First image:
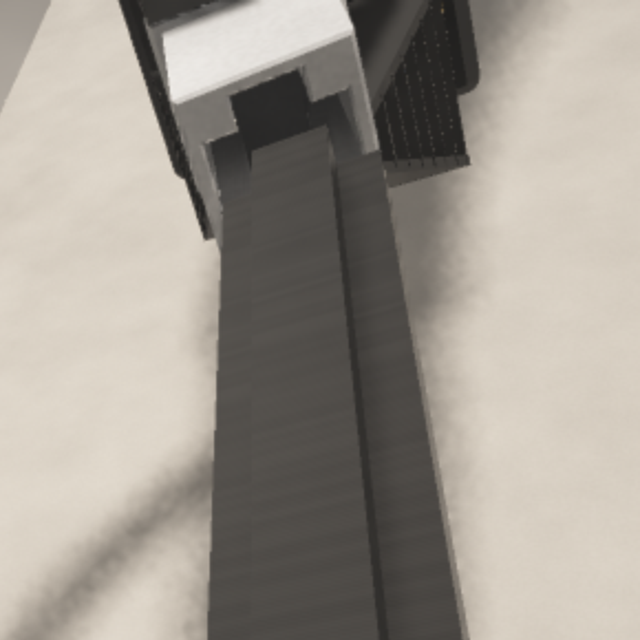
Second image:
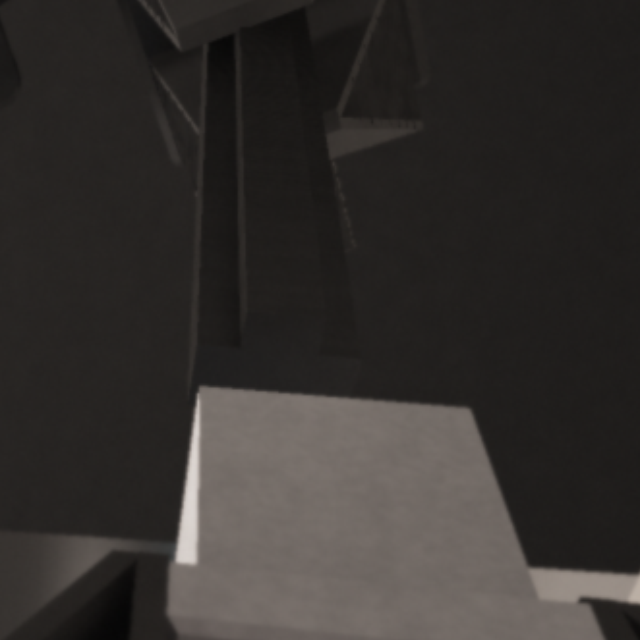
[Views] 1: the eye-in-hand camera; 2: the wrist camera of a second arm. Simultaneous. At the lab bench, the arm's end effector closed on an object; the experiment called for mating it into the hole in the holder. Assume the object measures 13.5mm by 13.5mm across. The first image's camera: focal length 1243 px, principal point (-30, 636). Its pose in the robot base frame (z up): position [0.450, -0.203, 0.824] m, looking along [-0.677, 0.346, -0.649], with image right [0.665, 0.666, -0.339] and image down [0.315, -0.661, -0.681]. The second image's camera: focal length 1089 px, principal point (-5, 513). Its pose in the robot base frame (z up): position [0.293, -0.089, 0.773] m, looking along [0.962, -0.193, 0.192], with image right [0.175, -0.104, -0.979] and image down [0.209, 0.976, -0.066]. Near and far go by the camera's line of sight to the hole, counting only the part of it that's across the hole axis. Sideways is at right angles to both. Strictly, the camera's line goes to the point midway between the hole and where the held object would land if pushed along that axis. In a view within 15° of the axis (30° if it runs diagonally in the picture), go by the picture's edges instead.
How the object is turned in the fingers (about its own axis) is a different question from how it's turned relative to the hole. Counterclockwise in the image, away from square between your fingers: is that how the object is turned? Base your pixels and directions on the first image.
Yes
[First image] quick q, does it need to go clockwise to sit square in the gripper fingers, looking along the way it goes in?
yes
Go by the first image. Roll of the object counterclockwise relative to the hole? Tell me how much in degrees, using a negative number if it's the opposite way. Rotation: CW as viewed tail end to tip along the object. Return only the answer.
1.0
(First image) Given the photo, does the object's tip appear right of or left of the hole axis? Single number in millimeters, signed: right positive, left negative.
1
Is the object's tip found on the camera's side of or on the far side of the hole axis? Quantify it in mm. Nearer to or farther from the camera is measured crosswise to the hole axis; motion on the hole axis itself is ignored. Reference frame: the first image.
camera's side, 2 mm
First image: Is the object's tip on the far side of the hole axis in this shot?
no
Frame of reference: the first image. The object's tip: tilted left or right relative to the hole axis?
right
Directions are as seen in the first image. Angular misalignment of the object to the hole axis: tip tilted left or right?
right
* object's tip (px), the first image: (308, 209)
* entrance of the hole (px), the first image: (283, 152)
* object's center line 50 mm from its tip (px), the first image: (335, 591)
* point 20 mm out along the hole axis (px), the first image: (310, 241)
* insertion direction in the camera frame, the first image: [0.07, -0.68, 0.73]
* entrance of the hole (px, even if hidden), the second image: (309, 499)
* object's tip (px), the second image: (272, 383)
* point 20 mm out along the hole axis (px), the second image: (292, 365)
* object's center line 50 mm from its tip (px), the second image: (259, 139)
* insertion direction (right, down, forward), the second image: [-0.16, 0.59, -0.79]
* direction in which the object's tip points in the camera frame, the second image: [-0.15, 0.67, -0.73]
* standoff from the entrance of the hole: 18 mm
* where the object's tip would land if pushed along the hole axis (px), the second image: (282, 503)
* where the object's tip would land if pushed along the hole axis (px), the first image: (285, 133)
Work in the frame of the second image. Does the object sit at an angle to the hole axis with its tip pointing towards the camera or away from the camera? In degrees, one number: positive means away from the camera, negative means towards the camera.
5.5
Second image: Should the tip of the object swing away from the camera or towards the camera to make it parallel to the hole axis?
towards
